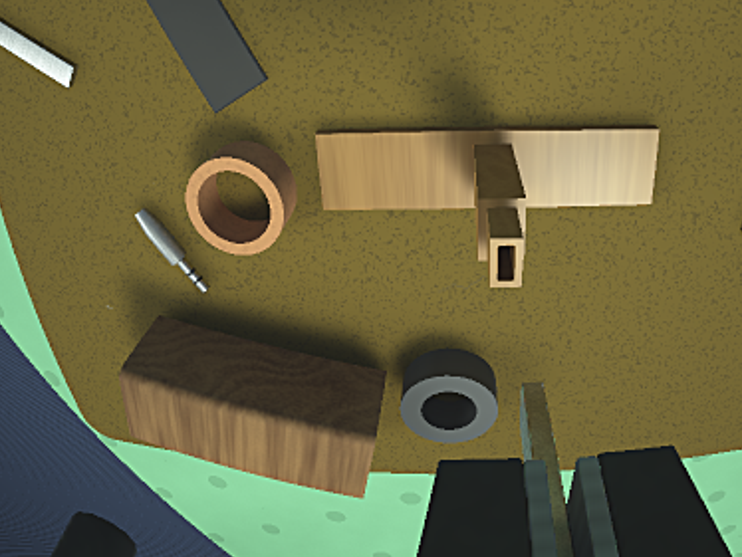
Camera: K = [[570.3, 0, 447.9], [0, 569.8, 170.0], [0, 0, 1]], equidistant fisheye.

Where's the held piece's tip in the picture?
x=531, y=403
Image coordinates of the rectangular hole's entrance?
x=506, y=263
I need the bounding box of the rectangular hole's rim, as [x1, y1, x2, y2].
[497, 245, 515, 281]
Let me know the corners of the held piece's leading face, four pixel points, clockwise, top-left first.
x=521, y=382, x=543, y=381, x=540, y=422, x=519, y=423
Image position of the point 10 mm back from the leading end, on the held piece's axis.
x=538, y=452
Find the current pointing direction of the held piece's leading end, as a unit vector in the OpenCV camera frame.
[0.02, -0.29, 0.96]
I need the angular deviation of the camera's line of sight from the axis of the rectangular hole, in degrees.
30.9°
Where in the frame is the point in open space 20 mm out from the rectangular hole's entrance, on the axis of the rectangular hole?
x=514, y=324
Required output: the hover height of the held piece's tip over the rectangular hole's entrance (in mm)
38 mm
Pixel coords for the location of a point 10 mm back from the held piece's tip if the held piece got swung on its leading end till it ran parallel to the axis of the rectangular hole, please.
x=538, y=456
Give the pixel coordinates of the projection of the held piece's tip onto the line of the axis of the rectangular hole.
x=524, y=400
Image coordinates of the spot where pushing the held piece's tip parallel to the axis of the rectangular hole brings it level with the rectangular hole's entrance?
x=510, y=266
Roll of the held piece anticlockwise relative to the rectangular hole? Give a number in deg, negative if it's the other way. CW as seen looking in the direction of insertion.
0.0
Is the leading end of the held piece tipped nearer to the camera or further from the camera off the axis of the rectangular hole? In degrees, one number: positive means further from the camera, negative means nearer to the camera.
4.1
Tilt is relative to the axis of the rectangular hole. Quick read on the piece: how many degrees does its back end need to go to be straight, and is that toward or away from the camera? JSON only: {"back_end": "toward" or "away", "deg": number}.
{"back_end": "away", "deg": 4.1}
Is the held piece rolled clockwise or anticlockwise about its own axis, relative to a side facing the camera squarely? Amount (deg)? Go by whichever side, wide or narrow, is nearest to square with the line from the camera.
Clockwise, 9.8°
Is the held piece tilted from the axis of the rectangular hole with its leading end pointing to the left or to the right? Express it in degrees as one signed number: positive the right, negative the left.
-0.6
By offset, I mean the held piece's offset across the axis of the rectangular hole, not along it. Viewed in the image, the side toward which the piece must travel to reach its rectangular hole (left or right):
Left
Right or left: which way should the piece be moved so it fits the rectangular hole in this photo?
left
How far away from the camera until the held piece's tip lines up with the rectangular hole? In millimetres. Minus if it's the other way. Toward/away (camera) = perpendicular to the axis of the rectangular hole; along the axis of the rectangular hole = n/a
-1
